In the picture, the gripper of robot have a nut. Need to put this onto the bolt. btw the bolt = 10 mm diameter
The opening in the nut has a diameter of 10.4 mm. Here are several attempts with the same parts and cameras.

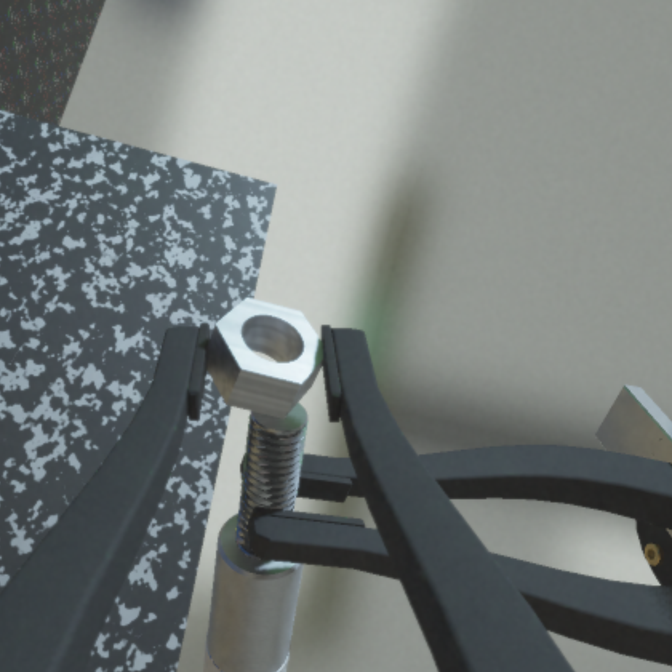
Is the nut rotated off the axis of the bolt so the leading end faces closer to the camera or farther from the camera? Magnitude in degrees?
Farther, 9.7 degrees
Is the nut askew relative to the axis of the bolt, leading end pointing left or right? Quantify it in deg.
Left, 12.6 degrees
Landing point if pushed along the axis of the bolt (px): [252, 409]
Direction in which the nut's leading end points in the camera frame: [-0.30, 0.78, 0.54]

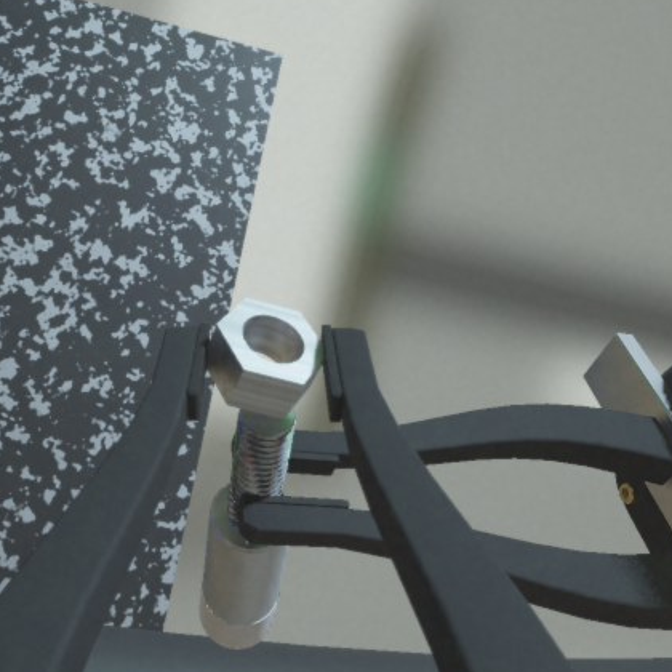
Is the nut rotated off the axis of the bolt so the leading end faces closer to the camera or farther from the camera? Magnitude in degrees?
Closer, 2.4 degrees
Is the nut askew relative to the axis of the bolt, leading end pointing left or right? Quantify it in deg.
Left, 13.5 degrees
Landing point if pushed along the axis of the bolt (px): [251, 410]
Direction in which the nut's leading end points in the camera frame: [-0.33, 0.77, 0.54]

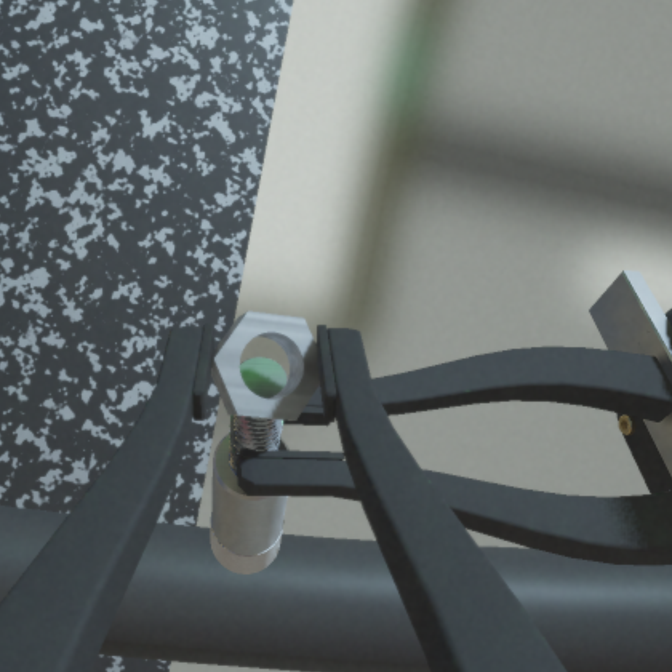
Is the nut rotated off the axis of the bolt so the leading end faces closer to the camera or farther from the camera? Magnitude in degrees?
Farther, 30.6 degrees
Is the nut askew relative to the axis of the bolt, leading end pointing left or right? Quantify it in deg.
Left, 12.7 degrees
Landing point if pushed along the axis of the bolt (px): [258, 385]
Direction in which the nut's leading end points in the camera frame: [-0.23, 0.24, 0.94]

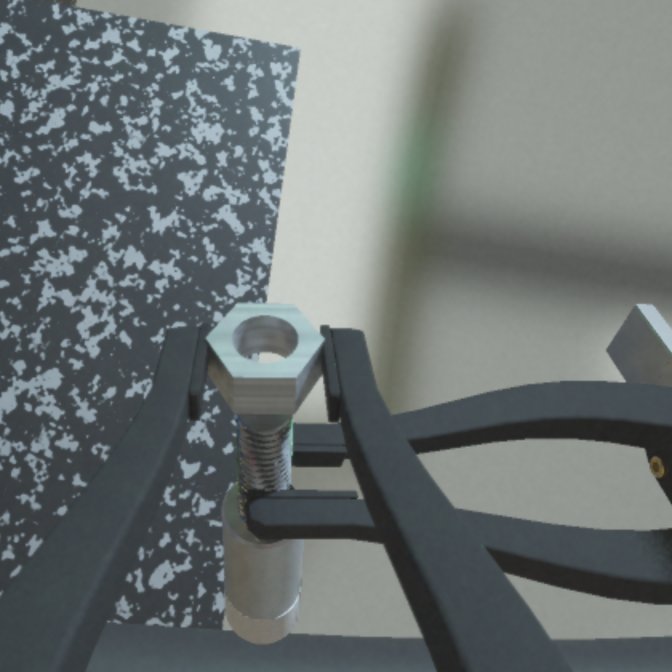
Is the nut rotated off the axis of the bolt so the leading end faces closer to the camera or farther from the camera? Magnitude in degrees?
0.0 degrees
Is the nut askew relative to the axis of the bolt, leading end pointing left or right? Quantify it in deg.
0.0 degrees
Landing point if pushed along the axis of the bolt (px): [264, 408]
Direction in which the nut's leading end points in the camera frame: [-0.01, 0.81, 0.59]

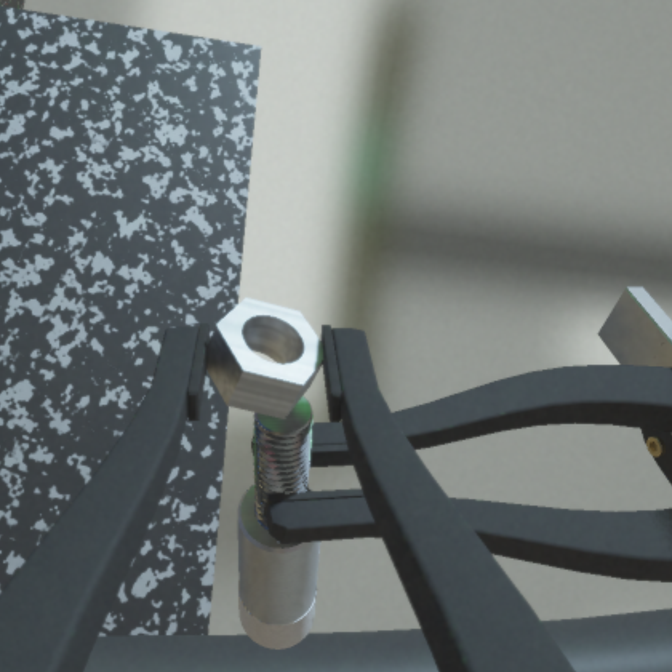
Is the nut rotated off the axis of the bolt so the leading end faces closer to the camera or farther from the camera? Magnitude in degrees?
Closer, 1.1 degrees
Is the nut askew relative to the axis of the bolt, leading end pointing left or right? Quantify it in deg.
Left, 18.5 degrees
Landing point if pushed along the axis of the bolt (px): [256, 402]
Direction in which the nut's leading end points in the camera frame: [-0.33, 0.77, 0.55]
